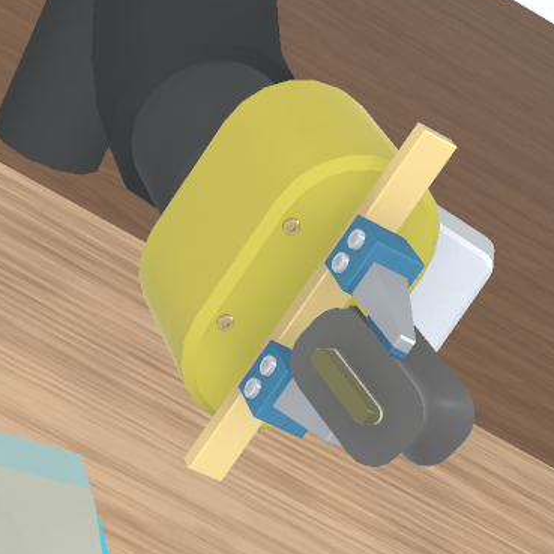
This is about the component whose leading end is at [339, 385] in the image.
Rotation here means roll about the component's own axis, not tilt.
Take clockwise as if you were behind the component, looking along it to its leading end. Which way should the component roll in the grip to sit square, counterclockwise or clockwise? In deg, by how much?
9.2° clockwise
